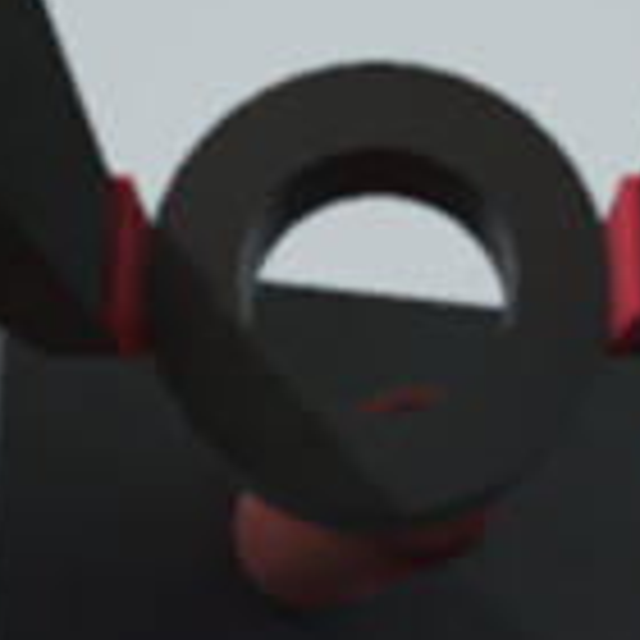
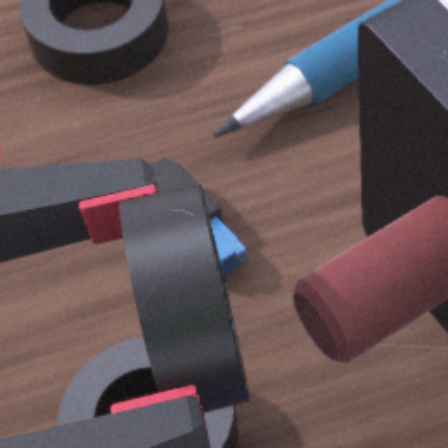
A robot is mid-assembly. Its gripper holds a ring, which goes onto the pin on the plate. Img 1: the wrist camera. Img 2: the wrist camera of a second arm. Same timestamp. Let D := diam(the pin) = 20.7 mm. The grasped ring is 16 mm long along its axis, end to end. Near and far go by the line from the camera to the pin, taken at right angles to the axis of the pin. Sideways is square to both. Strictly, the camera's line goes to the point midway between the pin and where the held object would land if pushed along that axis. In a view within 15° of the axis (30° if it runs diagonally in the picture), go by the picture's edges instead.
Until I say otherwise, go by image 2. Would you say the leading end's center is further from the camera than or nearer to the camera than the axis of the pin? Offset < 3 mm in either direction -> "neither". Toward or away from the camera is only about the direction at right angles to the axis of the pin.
nearer
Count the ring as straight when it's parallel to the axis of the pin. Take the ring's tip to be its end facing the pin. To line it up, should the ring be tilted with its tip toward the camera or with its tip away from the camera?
Tilt it 13° with its tip away from the camera.
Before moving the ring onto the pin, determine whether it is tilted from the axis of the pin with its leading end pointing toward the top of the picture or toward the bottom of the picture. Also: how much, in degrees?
down, 18°
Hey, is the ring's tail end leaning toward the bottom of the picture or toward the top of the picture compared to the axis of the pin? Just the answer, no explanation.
up
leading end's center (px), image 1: (377, 319)
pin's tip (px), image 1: (425, 473)
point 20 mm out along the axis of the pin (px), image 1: (501, 435)
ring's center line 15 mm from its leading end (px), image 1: (377, 280)
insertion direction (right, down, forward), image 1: [-0.38, 0.32, 0.87]
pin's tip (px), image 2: (314, 326)
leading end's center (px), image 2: (225, 291)
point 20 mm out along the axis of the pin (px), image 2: (234, 376)
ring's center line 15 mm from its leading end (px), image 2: (152, 309)
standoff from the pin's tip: 13.9 mm
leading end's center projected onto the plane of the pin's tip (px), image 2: (282, 257)
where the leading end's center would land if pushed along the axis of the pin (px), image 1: (332, 353)
